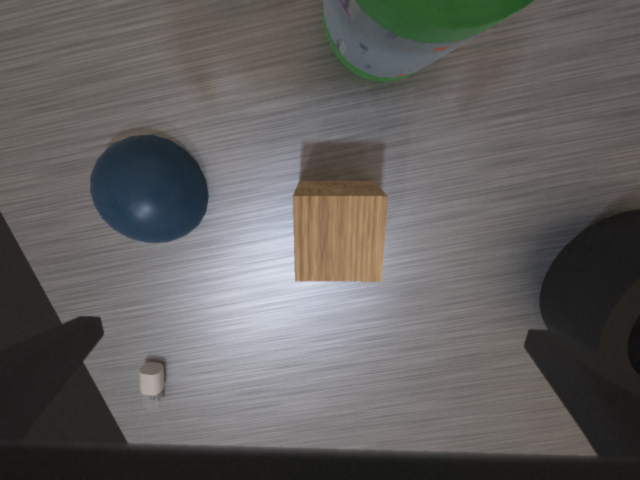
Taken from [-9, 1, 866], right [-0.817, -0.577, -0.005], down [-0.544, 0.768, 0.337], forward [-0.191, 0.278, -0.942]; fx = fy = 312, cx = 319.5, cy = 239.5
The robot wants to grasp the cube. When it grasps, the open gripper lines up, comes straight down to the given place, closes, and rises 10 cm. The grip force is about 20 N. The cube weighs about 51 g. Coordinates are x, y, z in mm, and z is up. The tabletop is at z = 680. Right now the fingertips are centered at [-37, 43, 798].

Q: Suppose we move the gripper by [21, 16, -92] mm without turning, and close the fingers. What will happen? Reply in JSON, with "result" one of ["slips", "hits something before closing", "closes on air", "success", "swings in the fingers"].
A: {"result": "hits something before closing"}

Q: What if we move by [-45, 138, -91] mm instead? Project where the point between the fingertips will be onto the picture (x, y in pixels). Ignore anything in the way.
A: [255, 420]
